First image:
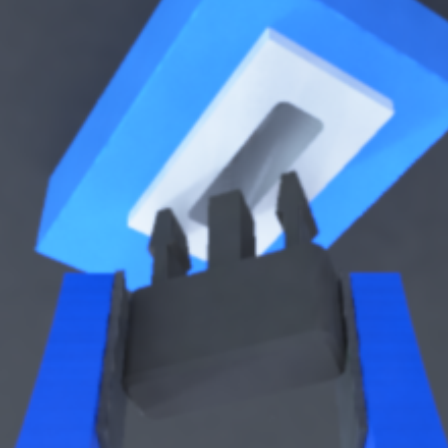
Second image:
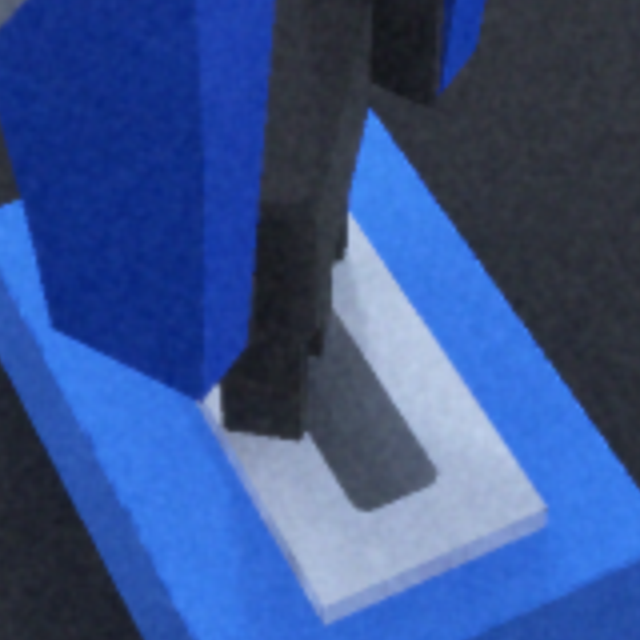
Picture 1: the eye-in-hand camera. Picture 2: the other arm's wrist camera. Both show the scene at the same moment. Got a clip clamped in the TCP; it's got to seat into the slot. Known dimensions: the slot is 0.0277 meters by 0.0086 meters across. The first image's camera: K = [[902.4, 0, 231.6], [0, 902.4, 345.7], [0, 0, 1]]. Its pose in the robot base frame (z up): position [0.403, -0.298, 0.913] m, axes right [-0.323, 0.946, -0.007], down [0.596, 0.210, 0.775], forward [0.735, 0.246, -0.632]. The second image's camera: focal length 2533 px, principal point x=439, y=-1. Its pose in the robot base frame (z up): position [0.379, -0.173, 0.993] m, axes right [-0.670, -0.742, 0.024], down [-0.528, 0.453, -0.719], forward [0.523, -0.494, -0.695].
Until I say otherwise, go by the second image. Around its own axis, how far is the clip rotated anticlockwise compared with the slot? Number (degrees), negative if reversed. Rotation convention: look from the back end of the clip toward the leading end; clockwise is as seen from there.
-36.7
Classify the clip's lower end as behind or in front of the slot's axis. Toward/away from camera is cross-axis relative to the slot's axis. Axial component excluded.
behind
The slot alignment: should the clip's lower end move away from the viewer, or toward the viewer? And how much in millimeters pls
6 mm toward
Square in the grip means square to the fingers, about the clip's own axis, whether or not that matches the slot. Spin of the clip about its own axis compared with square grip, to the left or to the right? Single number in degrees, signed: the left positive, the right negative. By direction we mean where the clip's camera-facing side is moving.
-20.6
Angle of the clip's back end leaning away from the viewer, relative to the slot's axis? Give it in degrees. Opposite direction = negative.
-1.2
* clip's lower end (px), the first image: x=232, y=207
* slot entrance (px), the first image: x=252, y=172
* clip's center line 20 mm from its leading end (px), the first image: x=232, y=296
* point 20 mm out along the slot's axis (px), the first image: x=253, y=264
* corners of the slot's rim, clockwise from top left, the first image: x=280, y=97, x=328, y=124, x=228, y=237, x=184, y=216
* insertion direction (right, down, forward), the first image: [0.01, -0.77, 0.63]
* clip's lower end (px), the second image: x=286, y=332
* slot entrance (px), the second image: x=332, y=388
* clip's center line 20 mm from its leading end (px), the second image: x=286, y=195
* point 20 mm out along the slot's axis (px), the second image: x=331, y=248
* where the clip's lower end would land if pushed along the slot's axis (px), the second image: x=286, y=335
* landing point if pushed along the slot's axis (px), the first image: x=232, y=206
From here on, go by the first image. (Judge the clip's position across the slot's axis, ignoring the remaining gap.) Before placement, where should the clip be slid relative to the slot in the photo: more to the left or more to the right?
It should be slid more to the right.
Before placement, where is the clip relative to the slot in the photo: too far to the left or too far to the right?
It's too far to the left.
